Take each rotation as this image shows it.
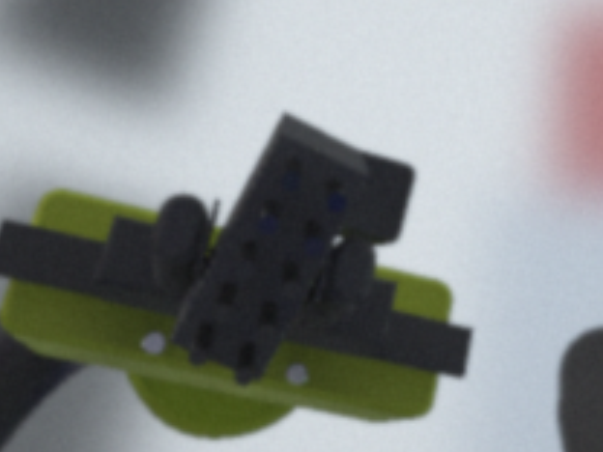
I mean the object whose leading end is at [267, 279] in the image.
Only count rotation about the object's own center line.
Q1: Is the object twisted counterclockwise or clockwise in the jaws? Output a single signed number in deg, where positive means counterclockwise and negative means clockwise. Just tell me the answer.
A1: -12
